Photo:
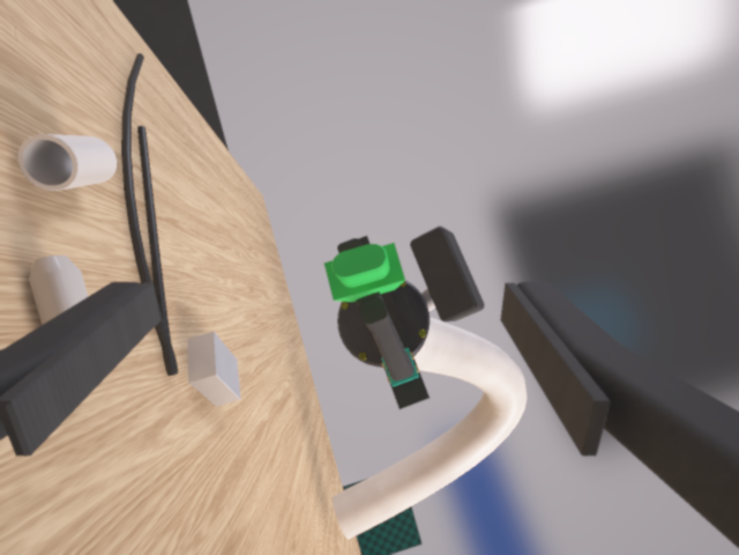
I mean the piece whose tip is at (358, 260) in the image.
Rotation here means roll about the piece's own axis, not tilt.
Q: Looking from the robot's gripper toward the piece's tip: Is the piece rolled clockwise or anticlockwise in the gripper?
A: anticlockwise
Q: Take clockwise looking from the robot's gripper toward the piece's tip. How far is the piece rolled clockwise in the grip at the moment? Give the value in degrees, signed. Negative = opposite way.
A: -5
